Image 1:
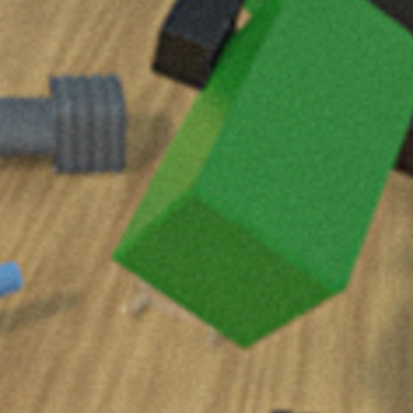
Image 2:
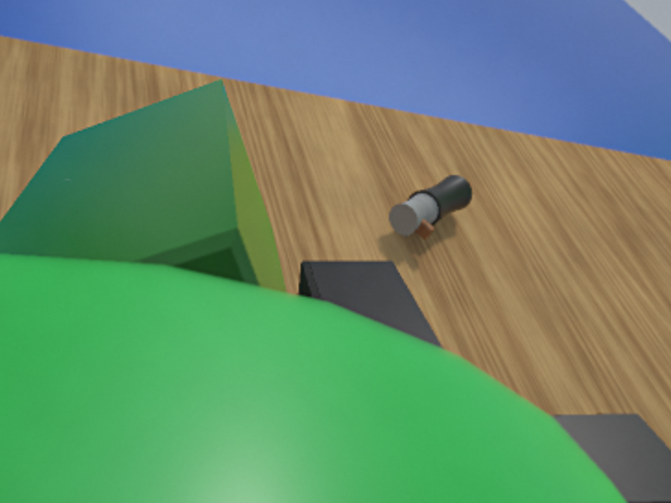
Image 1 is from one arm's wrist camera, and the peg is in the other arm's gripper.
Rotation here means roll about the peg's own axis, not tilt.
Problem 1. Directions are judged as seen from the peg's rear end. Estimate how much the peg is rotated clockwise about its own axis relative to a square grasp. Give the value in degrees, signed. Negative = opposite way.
-20
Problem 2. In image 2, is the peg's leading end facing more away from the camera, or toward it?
away
